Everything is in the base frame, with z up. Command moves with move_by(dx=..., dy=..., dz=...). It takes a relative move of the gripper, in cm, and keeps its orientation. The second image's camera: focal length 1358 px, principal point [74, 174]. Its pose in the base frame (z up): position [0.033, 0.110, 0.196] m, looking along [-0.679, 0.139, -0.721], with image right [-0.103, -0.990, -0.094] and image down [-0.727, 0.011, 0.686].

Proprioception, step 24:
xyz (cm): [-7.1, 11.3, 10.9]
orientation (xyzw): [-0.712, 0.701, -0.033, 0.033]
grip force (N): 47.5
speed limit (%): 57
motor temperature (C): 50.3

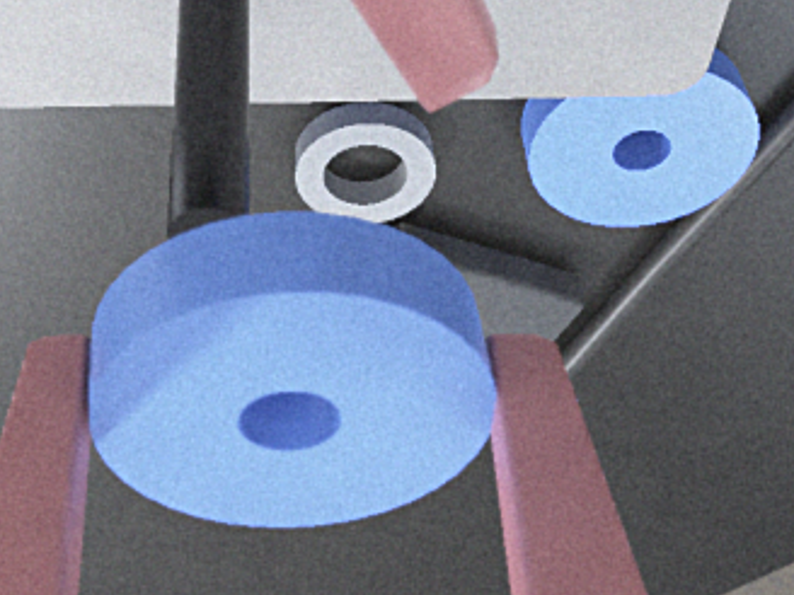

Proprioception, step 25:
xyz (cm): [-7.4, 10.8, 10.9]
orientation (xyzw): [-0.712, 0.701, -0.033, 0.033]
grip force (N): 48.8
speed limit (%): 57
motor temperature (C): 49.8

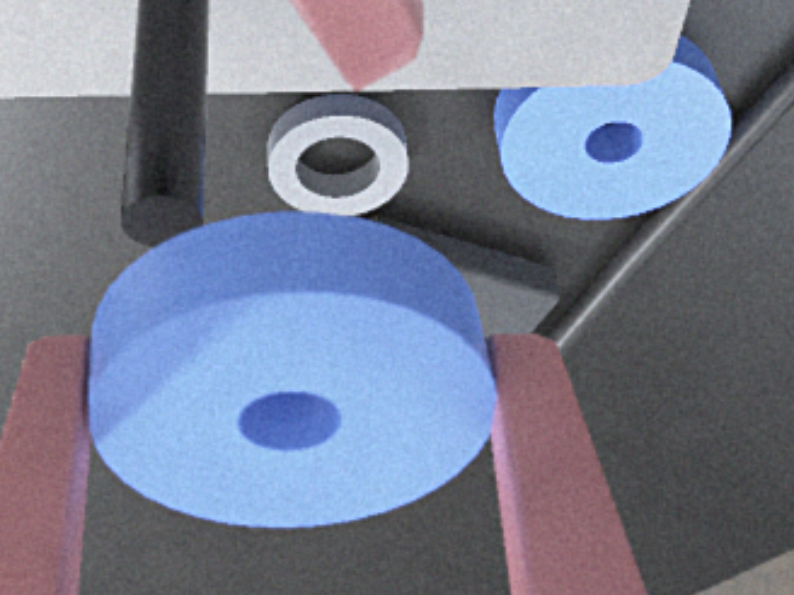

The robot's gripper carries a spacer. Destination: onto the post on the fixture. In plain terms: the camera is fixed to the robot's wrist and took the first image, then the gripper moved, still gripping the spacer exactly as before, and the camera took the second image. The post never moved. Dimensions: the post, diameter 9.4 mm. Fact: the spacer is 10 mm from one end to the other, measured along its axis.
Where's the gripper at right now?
[-7.4, 10.8, 10.9]
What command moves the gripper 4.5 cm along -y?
move_by(dx=0.0, dy=-4.5, dz=0.0)
